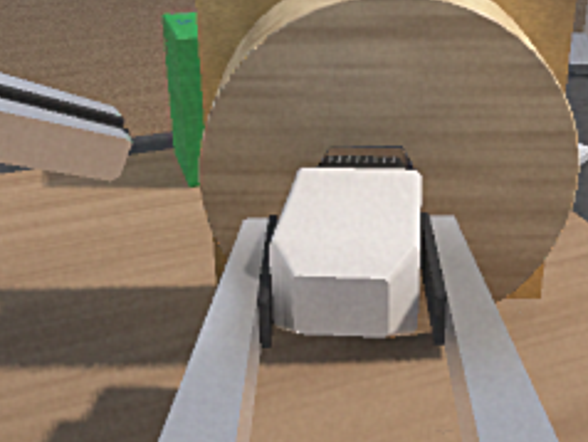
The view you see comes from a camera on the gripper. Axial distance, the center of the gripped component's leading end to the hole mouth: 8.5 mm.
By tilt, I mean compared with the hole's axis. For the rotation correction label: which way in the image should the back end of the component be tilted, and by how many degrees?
Right, 6°
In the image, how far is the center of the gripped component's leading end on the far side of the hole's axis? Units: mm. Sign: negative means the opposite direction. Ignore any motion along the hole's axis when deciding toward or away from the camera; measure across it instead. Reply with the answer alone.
-2.0
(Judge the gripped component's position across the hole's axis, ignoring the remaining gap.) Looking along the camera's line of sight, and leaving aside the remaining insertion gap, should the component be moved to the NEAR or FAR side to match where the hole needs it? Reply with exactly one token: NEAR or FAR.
FAR
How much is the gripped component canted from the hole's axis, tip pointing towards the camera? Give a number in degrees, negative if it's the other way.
-4
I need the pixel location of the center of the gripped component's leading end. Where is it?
[362, 185]
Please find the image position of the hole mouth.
[365, 176]
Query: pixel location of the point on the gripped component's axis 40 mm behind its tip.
[345, 280]
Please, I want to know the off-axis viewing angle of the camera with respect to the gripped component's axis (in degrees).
23°
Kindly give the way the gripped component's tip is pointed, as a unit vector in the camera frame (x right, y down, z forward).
[0.09, -0.37, 0.92]
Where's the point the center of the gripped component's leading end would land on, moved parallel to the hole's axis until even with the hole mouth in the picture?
[361, 167]
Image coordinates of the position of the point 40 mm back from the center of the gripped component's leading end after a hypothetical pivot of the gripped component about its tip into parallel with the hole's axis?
[370, 293]
